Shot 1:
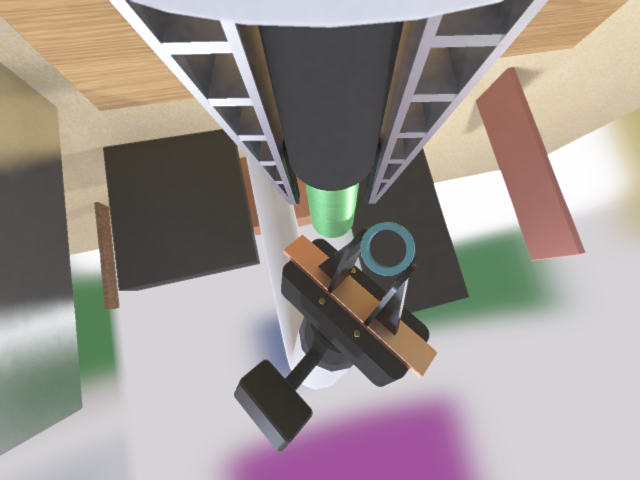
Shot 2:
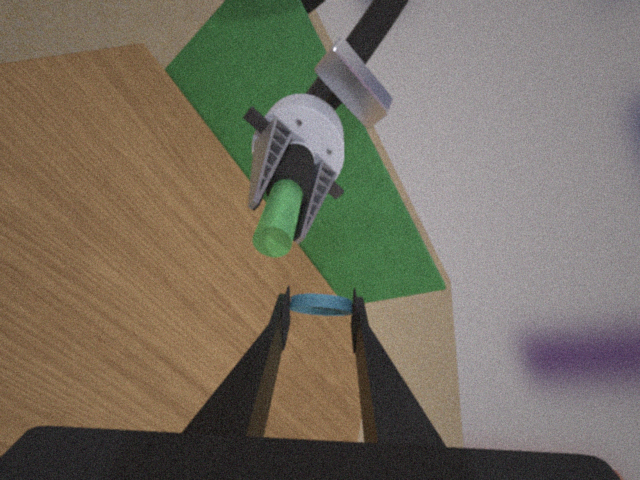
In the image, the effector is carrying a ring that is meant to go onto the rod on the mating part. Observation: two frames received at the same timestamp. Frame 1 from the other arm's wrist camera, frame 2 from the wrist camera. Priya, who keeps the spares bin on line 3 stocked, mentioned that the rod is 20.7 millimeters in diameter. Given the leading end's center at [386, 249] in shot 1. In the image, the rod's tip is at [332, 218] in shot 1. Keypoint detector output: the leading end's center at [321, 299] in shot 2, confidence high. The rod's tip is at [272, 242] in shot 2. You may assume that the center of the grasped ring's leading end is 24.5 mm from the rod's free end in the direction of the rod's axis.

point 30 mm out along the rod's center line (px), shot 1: [332, 239]
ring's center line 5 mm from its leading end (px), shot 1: [387, 248]
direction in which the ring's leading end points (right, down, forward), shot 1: [-0.36, 0.03, -0.93]
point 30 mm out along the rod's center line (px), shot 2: [259, 284]
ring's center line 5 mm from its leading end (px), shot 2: [320, 310]
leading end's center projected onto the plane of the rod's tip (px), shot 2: [323, 264]
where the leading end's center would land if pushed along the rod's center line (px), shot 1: [394, 232]
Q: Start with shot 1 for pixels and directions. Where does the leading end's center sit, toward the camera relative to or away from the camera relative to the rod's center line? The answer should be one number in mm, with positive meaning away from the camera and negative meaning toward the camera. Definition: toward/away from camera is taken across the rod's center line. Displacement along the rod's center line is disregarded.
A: -0.3
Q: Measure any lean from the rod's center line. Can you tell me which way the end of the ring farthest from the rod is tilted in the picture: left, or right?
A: Right
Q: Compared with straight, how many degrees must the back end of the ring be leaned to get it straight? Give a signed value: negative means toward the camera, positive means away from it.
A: -28.0°
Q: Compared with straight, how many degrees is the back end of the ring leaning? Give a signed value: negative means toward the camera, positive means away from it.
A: +28.0°
